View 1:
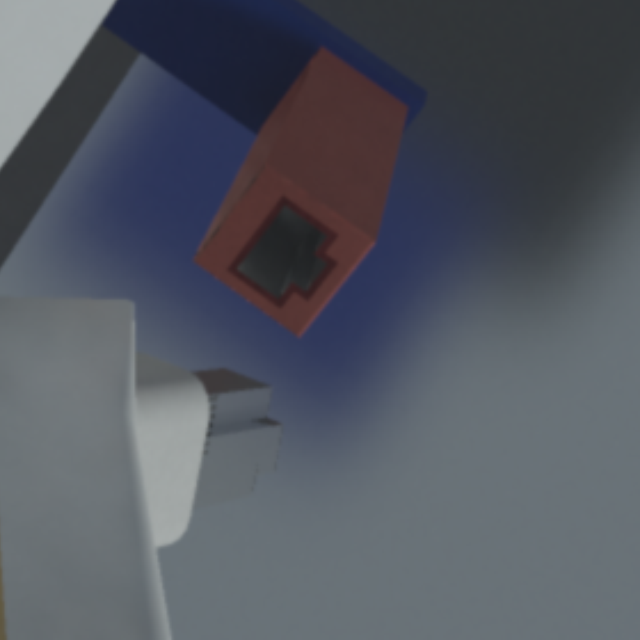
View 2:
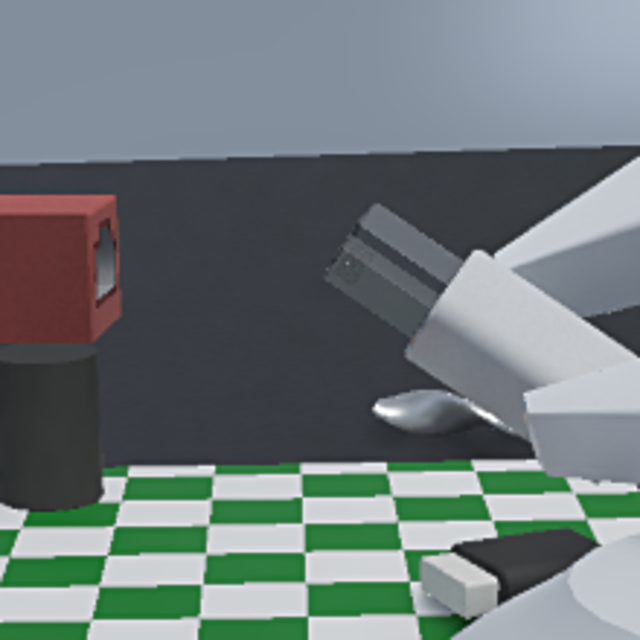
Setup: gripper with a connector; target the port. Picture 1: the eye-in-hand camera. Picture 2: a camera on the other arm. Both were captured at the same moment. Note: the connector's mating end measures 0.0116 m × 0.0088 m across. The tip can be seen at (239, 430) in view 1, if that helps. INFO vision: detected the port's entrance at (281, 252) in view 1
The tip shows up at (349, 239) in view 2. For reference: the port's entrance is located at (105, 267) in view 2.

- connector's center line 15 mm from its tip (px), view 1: (152, 445)
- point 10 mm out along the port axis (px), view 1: (268, 288)
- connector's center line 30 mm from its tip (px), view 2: (529, 362)
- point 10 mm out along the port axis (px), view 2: (176, 267)
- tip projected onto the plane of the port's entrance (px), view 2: (109, 239)
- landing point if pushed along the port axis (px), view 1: (291, 283)

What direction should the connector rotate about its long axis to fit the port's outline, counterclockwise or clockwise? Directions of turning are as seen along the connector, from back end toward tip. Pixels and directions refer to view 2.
clockwise

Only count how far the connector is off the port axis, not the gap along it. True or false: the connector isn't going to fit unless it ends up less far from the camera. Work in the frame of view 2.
True

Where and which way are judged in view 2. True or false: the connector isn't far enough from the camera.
False
